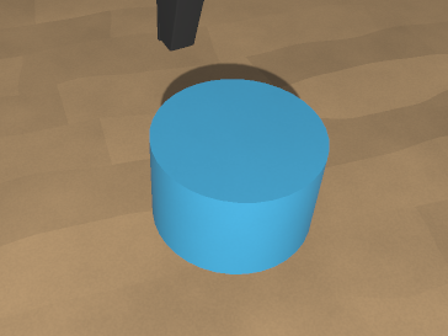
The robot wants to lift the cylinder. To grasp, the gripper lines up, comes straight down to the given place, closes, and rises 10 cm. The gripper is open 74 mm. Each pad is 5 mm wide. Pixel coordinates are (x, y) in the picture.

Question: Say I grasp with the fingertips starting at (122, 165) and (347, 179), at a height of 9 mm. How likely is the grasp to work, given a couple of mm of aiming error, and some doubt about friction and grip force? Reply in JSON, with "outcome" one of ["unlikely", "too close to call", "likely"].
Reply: {"outcome": "likely"}
